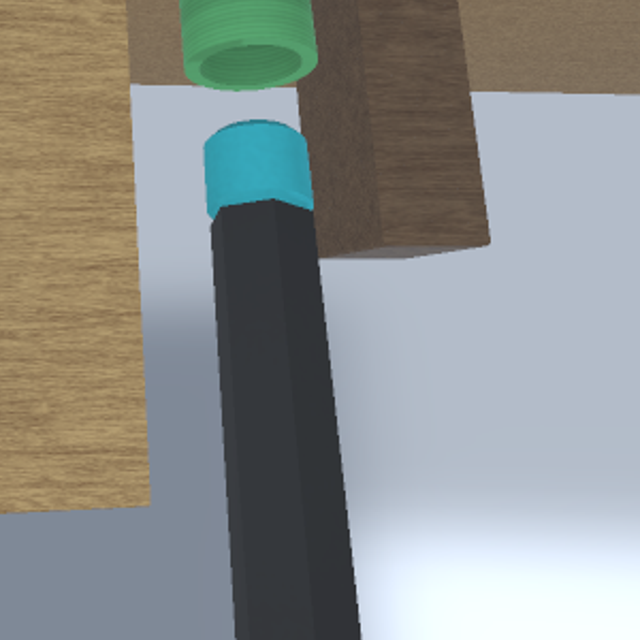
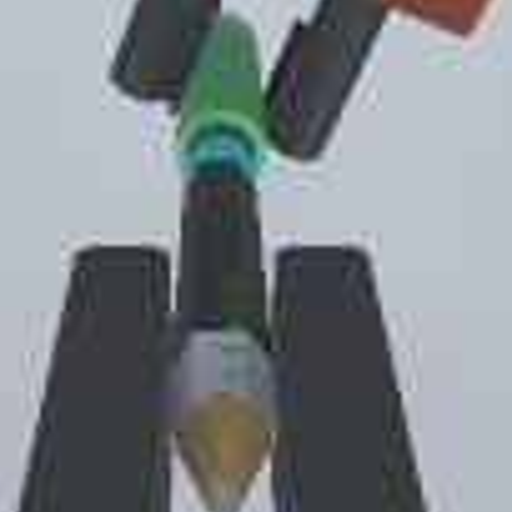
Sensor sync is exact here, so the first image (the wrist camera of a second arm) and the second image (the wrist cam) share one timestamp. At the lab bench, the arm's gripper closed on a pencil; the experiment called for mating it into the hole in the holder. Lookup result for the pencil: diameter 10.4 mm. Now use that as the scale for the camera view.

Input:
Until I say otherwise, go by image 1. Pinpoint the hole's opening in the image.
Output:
(250, 66)
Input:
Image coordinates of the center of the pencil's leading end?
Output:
(253, 137)
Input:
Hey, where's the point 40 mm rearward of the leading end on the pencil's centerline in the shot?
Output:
(290, 567)
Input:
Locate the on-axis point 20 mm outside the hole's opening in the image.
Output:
(269, 248)
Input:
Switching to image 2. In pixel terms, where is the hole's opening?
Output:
(220, 154)
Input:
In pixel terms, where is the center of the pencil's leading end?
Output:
(219, 168)
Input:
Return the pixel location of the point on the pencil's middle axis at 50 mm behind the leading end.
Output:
(221, 316)
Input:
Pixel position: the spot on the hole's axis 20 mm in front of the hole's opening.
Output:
(220, 213)
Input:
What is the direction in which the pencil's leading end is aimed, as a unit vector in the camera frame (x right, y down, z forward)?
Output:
[-0.01, -0.40, 0.92]
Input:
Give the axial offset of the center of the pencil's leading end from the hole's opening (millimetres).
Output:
8.8 mm
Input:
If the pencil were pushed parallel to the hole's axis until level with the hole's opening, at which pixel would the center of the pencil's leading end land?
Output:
(219, 144)
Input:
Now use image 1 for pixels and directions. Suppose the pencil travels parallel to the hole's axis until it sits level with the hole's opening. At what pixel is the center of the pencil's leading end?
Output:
(245, 60)
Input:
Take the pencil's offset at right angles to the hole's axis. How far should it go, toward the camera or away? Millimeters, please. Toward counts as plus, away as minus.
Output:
-1.6 mm
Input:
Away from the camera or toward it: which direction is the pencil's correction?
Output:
Away from the camera.
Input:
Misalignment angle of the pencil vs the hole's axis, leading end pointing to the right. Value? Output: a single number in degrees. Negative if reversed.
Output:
1
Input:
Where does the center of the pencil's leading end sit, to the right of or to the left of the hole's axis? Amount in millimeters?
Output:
Left, 0.4 mm
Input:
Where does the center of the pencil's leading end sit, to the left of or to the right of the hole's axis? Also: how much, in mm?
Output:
Left, 0.4 mm
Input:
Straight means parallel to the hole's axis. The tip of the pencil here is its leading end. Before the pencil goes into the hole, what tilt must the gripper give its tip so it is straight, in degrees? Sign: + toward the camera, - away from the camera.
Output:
+6°
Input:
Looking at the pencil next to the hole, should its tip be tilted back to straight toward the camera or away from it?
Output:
Its tip should be tilted back toward the camera.
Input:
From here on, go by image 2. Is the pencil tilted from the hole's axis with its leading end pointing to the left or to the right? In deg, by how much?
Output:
0°
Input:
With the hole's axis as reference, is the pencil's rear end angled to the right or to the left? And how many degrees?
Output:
0°
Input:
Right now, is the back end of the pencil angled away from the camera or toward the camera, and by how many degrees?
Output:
Toward the camera, 6 degrees
